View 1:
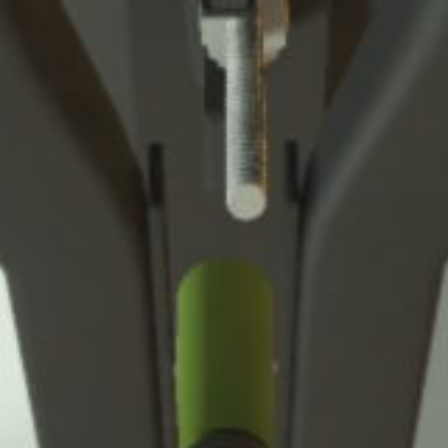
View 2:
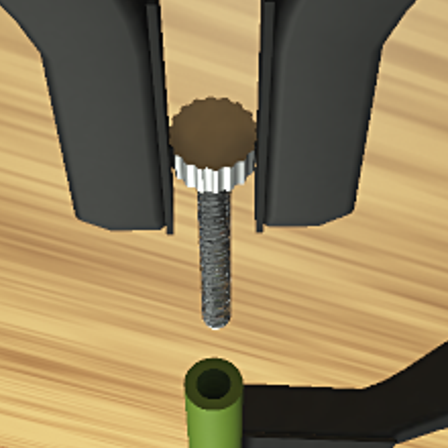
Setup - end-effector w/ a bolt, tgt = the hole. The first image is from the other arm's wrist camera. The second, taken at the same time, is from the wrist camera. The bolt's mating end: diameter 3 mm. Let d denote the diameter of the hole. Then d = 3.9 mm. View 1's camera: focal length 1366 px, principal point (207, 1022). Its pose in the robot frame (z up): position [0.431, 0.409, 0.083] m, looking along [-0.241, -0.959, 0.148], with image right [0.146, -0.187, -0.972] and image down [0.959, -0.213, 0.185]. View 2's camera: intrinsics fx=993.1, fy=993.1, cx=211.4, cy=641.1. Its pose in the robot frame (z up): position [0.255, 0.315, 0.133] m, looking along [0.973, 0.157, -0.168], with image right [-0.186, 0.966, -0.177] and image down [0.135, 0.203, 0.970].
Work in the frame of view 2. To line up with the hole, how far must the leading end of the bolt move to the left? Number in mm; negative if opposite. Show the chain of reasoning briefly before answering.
Leading end at (216, 317), hole at (213, 384)
Gap along the axis ≈ 10.1 mm
Pushed straight in, it lands at (217, 370)
Its miss has a component of 4.1 px to the right
Scale that way ≈ 8.94 px/mm
Offset = 4.1 / 8.94 = 0.5 mm
Answer: +0.5

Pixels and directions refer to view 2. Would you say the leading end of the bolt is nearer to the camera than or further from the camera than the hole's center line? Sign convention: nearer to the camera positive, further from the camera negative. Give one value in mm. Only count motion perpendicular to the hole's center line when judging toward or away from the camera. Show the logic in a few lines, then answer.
View 2: leading end at (216, 317), hole at (213, 384)
View 1: leading end at (246, 202), hole at (224, 301)
Let g be the gap along the axis, d the offset away from view 2's camera, and s the offset to the right in view 2
s ≈ 0.5 mm
In view 2 it looks 6.6 mm out along the axis: 0.51 g + 0.86 d = 6.6
In view 1 it looks 6.4 mm out along the axis: 0.6 g + 0.8 s = 6.4
Solving: g = 10.0 mm, d = 1.7 mm
Answer: -1.7
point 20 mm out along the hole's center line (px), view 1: (223, 125)
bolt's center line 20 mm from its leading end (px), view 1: (244, 41)
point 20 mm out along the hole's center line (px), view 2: (210, 270)
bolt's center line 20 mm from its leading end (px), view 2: (213, 174)
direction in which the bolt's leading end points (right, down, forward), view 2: [0.02, 0.28, 0.96]
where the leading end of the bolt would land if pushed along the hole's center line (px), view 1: (248, 294)
